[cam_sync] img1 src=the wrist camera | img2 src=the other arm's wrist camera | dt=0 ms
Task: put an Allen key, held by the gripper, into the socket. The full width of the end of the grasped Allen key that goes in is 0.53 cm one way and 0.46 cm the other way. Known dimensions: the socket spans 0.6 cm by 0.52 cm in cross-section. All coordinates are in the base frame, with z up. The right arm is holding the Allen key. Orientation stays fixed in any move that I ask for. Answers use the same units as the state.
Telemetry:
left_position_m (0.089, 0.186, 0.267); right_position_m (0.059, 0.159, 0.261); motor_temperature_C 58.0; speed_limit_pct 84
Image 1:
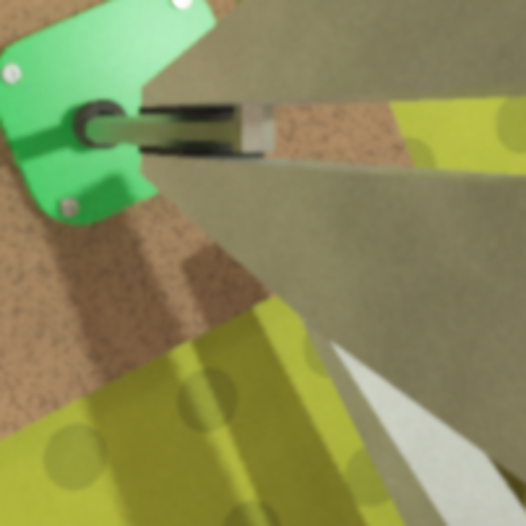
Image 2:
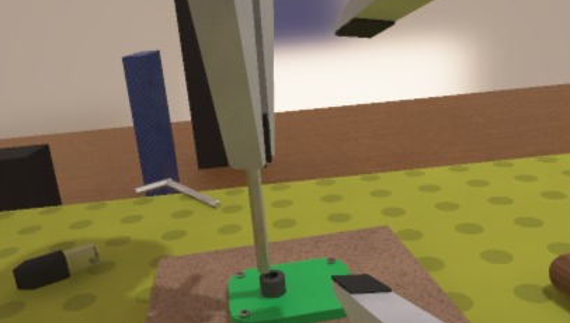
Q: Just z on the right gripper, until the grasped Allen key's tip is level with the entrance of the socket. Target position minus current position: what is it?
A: (0.000, 0.000, -0.002)
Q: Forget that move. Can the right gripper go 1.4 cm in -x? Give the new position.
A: (0.045, 0.159, 0.261)
